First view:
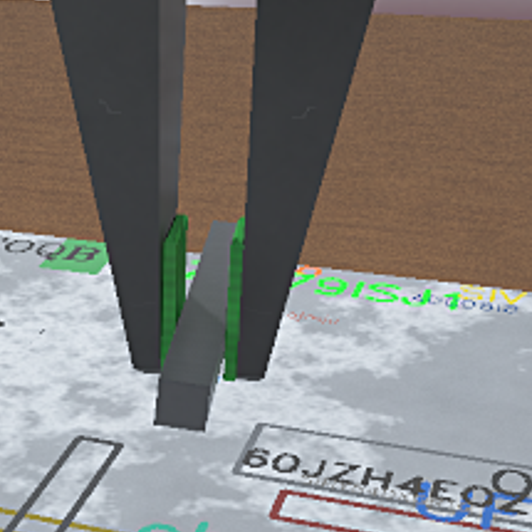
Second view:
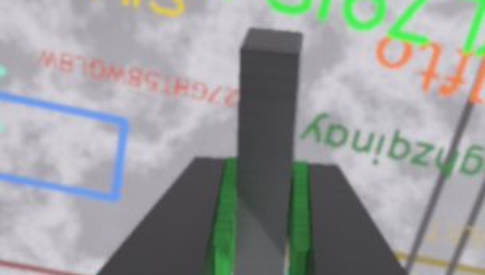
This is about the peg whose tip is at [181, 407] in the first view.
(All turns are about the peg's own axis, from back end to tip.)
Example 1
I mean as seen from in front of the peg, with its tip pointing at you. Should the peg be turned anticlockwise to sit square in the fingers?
yes
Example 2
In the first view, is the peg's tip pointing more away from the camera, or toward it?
toward
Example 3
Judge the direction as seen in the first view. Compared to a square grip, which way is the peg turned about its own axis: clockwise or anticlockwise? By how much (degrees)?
clockwise, 5°
